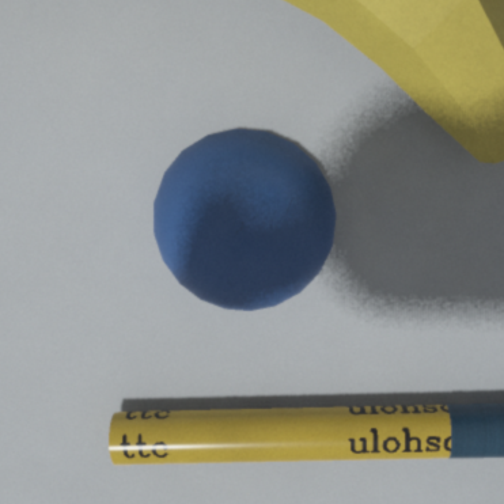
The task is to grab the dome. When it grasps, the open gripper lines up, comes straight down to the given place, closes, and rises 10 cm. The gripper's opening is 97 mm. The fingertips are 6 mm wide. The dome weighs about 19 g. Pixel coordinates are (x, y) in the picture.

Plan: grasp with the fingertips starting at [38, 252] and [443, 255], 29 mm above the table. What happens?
The fingers miss it, and close on air.
